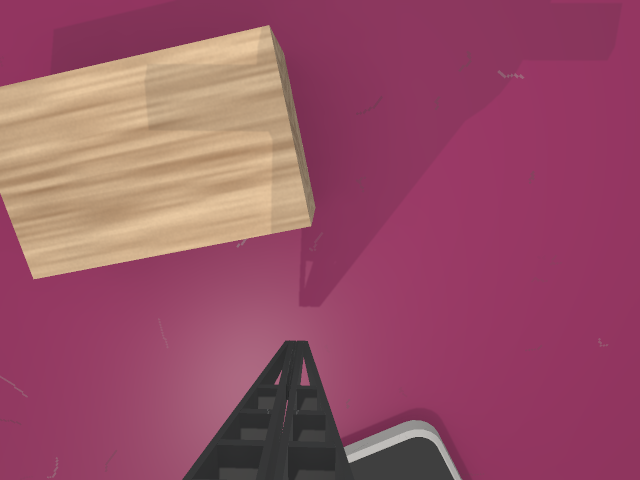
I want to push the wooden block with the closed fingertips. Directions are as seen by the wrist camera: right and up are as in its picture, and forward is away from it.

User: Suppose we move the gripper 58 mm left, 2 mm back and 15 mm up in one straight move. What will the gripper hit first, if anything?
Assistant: Nothing

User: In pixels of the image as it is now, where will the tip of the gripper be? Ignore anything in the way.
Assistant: (116, 300)
